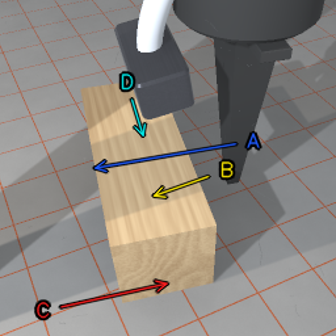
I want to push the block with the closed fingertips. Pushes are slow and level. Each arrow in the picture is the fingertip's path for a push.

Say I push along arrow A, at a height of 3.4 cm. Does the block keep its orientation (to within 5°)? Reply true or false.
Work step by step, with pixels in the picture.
The push goes from (236, 143) to (95, 168).
In the picture, it goes mostly left.
The center of mass is at (142, 178). Projected to the push's height, it's at (141, 173).
The push's line passes above the center of mass.
Pushing left, above the center of mass, turns it counterclockwise.
Answer: false
